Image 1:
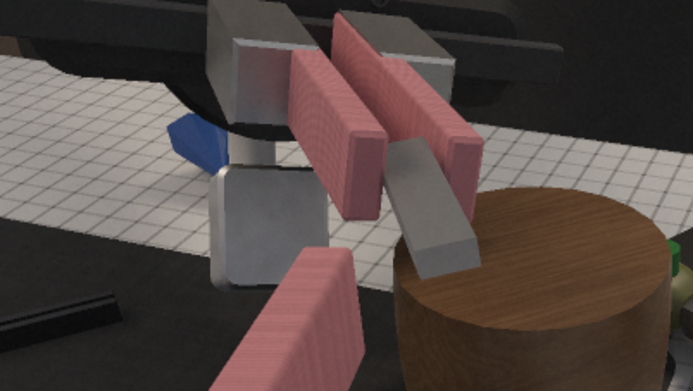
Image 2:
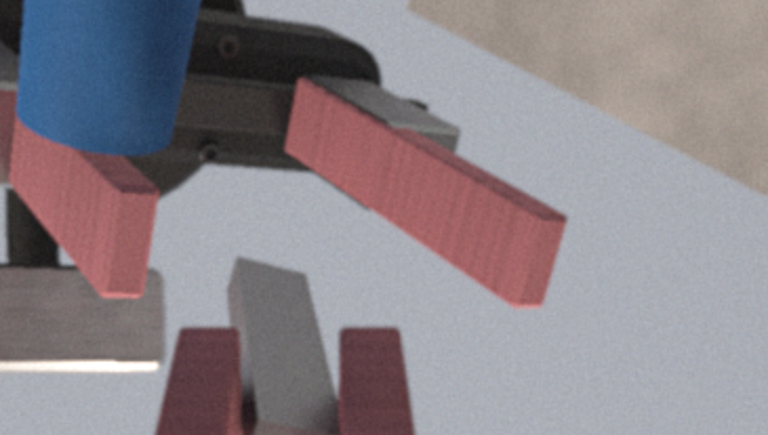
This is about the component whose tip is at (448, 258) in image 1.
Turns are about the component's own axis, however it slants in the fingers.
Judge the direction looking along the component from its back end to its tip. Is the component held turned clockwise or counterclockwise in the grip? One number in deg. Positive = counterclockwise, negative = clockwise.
-17.5
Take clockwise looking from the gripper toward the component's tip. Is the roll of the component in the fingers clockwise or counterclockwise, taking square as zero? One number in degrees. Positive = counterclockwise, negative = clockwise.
-17.5
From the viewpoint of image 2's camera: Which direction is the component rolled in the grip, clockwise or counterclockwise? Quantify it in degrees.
17.5° clockwise
